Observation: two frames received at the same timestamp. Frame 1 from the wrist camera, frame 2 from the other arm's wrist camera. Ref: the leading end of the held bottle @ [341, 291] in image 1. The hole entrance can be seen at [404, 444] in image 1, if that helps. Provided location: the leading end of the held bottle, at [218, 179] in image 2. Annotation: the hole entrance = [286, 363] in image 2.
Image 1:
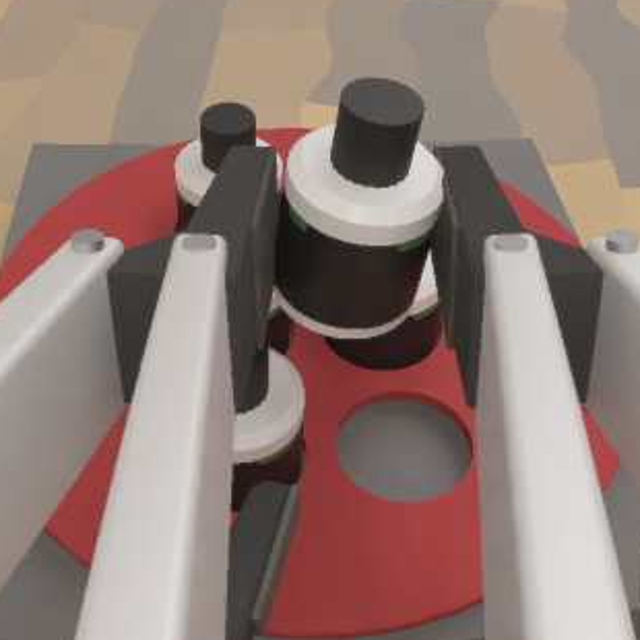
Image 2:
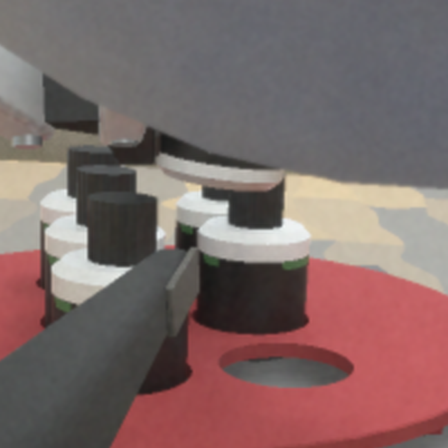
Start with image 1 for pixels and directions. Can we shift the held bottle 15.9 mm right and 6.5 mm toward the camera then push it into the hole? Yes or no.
No. Tilt the held bottle's back end 5° left, pivoting on its leading end. Then make that move, and slide it straight in.
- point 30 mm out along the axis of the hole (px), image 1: [422, 353]
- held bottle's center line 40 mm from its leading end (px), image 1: [380, 112]
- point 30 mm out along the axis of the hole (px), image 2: [294, 223]
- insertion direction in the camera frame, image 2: [-0.07, 0.97, 0.23]
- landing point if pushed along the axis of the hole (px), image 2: [211, 350]
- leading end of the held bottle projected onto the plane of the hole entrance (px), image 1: [331, 409]
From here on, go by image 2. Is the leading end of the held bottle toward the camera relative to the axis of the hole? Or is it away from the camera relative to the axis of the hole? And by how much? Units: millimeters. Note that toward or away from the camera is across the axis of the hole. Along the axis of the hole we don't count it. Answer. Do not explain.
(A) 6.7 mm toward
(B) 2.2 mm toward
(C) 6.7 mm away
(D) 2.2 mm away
C
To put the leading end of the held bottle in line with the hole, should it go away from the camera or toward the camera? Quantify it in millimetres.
toward, 6.7 mm
